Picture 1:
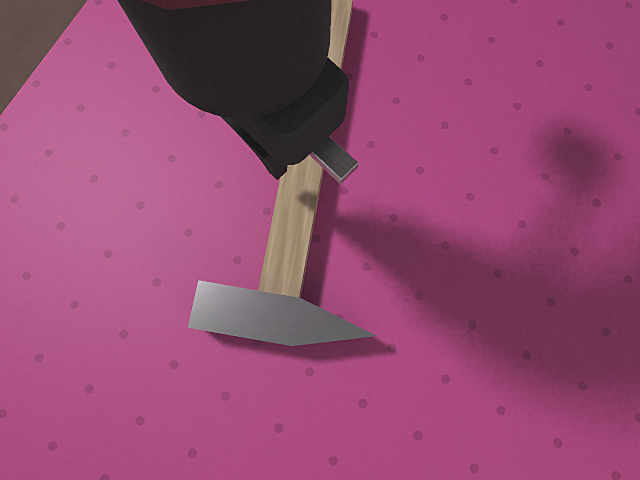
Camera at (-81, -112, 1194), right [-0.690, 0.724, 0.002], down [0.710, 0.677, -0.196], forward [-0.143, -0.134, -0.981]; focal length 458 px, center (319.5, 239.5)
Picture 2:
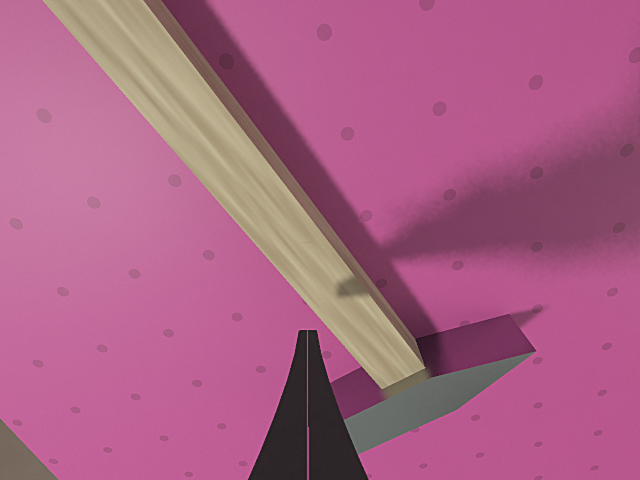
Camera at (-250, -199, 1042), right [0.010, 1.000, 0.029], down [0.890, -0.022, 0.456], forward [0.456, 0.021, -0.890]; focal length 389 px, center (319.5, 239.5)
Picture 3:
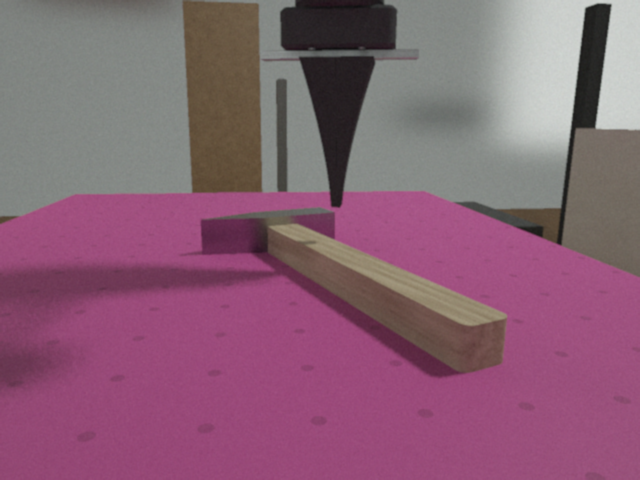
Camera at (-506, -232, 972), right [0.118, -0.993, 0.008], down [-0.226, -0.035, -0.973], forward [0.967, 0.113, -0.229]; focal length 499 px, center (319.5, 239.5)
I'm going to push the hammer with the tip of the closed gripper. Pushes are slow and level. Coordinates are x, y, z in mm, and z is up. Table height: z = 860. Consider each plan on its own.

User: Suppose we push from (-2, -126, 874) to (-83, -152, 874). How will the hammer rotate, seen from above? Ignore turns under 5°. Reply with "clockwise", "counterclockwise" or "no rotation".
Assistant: no rotation

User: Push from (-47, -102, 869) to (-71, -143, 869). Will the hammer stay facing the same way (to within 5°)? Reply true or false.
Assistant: true

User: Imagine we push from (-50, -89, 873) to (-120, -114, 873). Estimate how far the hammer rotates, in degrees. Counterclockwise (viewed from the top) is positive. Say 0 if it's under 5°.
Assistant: 28

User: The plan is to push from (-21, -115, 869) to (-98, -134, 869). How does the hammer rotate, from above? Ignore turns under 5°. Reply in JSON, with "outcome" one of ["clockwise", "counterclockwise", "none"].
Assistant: {"outcome": "counterclockwise"}

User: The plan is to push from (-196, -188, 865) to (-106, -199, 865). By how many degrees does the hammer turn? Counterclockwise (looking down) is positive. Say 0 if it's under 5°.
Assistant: 34

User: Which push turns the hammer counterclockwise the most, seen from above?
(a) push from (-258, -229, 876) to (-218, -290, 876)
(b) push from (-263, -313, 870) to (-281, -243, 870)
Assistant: (a)

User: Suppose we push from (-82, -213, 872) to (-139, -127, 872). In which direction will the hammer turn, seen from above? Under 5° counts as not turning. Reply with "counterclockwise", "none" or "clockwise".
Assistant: clockwise

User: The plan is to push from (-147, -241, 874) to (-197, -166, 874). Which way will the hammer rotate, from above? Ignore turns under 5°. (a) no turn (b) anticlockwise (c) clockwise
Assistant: c

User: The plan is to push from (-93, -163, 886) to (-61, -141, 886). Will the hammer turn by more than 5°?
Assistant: No.

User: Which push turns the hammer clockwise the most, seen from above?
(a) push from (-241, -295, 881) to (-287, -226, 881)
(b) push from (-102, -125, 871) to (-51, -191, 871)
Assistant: (a)
